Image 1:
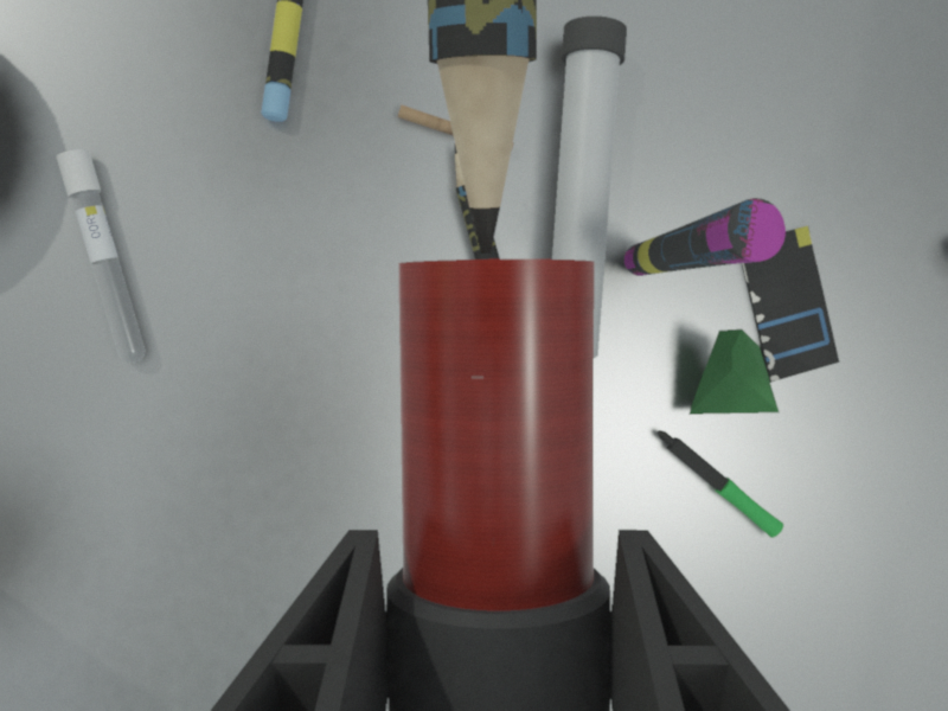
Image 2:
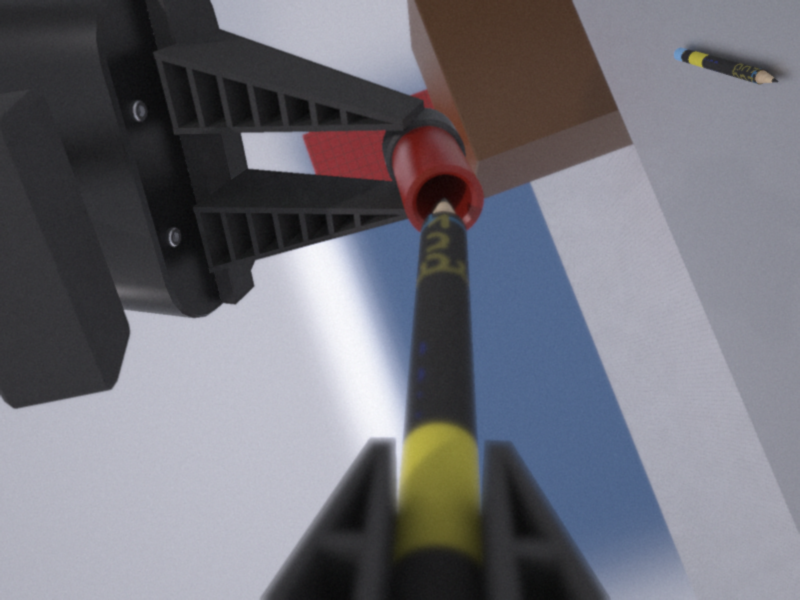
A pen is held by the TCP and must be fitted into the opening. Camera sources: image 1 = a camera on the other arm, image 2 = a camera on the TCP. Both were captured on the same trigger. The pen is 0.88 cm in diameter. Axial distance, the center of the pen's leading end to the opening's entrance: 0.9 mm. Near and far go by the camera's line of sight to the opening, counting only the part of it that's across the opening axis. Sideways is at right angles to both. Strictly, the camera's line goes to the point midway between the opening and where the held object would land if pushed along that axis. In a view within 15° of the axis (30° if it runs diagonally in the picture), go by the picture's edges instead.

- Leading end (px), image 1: (485, 252)
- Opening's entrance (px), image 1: (495, 263)
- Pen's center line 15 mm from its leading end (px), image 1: (483, 71)
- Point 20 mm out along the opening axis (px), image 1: (494, 27)
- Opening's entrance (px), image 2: (444, 202)
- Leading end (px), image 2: (444, 200)
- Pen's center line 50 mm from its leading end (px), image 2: (442, 328)
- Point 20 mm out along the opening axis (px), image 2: (461, 242)
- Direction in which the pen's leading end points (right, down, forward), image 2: [0.06, -0.50, 0.86]
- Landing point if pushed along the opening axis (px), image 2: (443, 199)
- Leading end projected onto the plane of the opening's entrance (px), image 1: (485, 263)

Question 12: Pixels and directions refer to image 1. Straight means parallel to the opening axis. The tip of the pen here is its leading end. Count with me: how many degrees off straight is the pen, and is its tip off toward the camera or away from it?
10 degrees, away from the camera.
